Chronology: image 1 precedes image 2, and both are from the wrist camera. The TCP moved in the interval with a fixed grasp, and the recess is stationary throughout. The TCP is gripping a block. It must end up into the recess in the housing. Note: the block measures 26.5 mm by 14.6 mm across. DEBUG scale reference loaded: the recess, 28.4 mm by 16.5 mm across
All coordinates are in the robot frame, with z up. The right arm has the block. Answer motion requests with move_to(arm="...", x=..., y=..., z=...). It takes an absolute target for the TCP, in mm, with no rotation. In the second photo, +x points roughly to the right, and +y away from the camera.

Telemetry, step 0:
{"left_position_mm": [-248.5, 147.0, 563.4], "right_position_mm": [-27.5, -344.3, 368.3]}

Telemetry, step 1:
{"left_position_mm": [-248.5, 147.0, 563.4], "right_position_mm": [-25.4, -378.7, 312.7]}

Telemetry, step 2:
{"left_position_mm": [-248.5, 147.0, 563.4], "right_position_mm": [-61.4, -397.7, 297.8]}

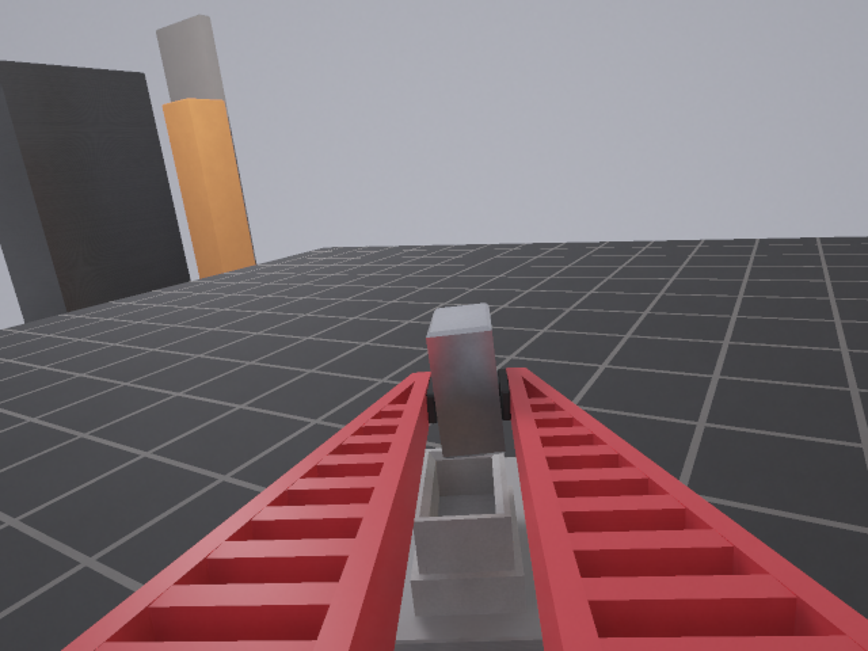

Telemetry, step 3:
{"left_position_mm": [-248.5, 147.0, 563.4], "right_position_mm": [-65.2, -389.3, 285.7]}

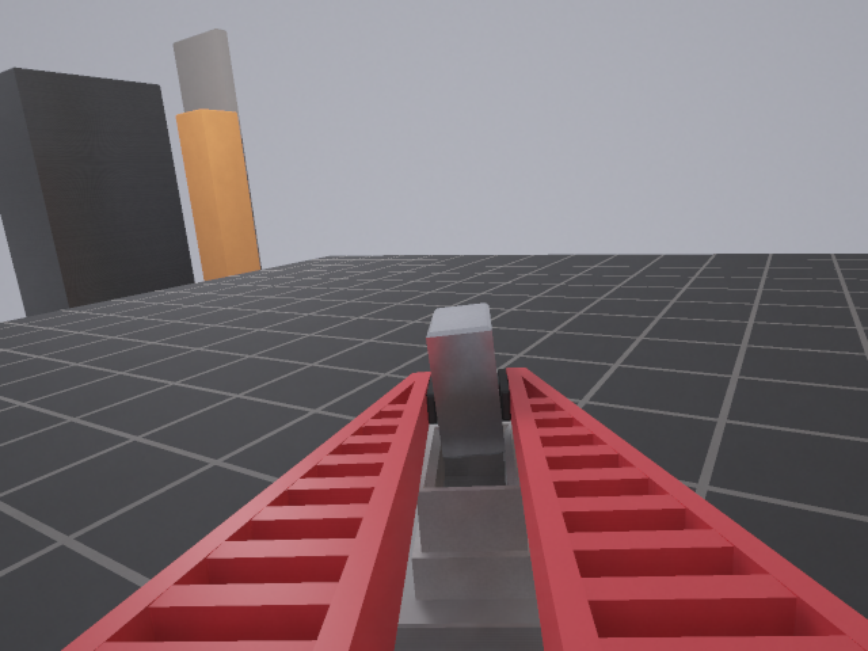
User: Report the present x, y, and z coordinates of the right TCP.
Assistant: [-65.2, -389.3, 285.7]
